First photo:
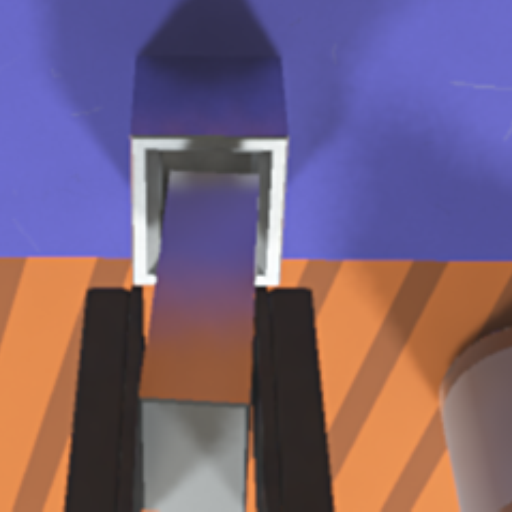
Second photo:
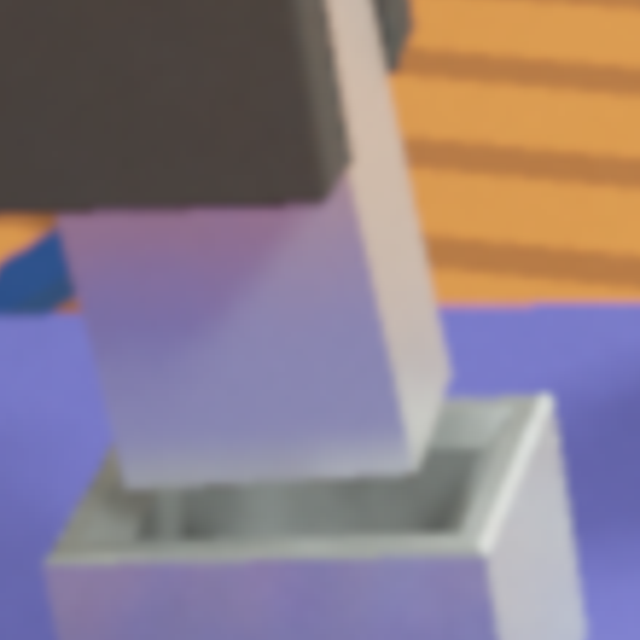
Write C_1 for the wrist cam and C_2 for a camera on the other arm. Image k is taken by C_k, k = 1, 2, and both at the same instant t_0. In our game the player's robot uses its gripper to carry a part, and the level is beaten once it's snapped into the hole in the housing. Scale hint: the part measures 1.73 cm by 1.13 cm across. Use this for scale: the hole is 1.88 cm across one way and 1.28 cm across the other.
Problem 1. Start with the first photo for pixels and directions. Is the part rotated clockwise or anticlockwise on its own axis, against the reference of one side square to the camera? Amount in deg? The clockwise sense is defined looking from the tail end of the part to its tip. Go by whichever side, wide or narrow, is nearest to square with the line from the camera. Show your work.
Across its tip, its midline runs from [171, 221] to [258, 225]
Square to the camera, that would run from [171, 219] to [258, 227]
So it's rolled about 3° anticlockwise
Answer: Anticlockwise, 3°
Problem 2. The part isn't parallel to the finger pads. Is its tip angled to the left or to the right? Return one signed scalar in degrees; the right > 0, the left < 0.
4
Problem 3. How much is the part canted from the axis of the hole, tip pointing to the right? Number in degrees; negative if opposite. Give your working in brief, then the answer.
Tip at [214, 223]
30 mm back along its center line: [197, 416]
If it were straight, that would be at [217, 423]
The difference has a component of 19.9 px to the left
At about 9.2 px/mm, that's 19.9 / 9.2 = 2.2 mm
Its tail end leans asin(2.2 / 30) = 4° that way, so its tip points to the right
Answer: 4
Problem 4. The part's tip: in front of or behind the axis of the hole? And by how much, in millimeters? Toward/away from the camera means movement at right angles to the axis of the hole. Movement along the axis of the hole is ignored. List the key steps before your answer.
The first photo: tip at [214, 223], hole at [207, 214]
The second photo: tip at [291, 435], hole at [302, 473]
Let g be the gap along the axis, d the offset away from the first photo's camera, and s the offset to the right in the first photo
s ≈ 0.9 mm
In the first photo it looks 1.1 mm out along the axis: 0.69 g + 0.72 d = 1.1
In the second photo it looks 2.3 mm out along the axis: 0.9 g - 0.12 d + 0.42 s = 2.3
Solving: g = 2.1 mm, d = -0.5 mm
Answer: In front, 0.5 mm
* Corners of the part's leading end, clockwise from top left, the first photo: [170, 168], [259, 173], [256, 275], [171, 271]
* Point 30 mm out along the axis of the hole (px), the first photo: [209, 409]
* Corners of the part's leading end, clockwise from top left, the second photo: [169, 395], [451, 379], [417, 477], [127, 493]
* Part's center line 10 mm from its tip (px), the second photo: [257, 290]
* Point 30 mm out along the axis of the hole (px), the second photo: [221, 6]
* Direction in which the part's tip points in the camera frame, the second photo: [0.07, 0.83, 0.56]
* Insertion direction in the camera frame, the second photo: [0.04, 0.87, 0.50]
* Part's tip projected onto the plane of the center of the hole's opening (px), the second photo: [297, 467]
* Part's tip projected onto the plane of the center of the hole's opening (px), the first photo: [214, 211]
